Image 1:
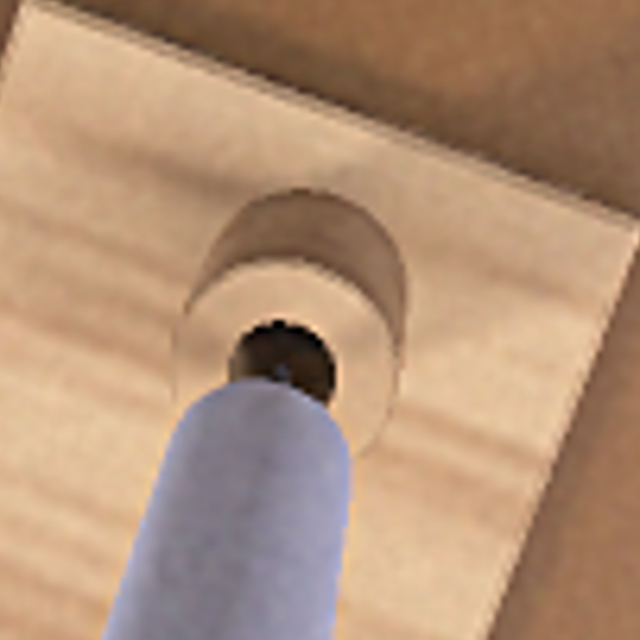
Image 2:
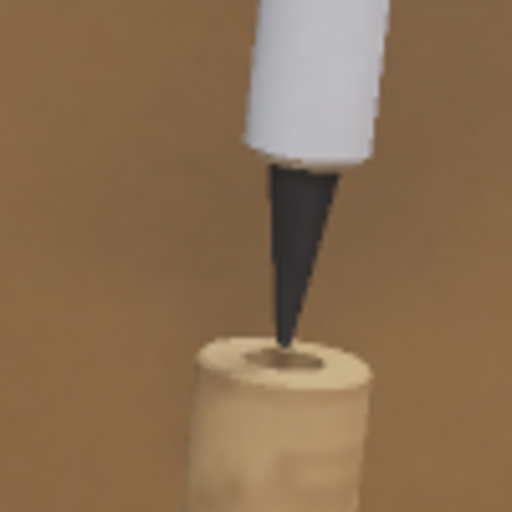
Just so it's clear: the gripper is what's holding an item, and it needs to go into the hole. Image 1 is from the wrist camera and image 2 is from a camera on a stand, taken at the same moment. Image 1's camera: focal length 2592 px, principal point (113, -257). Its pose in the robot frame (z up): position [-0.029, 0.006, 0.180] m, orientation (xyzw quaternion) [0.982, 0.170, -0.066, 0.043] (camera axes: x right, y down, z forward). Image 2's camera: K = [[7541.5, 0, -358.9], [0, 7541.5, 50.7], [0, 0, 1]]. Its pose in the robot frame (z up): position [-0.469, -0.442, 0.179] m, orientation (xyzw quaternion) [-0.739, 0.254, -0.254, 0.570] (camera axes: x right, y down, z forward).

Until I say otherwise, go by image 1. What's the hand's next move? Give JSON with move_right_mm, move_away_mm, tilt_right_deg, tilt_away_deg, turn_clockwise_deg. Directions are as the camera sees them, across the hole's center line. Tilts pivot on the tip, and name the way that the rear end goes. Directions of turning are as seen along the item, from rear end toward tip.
{"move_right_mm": 0.1, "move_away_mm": 0.2, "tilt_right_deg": -1, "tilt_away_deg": 0, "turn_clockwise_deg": 0}
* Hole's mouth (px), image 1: (282, 374)
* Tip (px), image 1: (280, 376)
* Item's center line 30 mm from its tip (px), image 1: (236, 563)
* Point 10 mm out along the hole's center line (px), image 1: (268, 426)
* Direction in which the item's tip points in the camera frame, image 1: [0.14, -0.07, 0.99]
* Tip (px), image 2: (283, 345)
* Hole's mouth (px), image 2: (284, 360)
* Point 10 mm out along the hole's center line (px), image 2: (297, 241)
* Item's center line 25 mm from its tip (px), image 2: (319, 46)
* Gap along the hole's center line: 1.2 mm
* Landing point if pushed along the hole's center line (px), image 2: (281, 359)
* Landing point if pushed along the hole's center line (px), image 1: (282, 370)
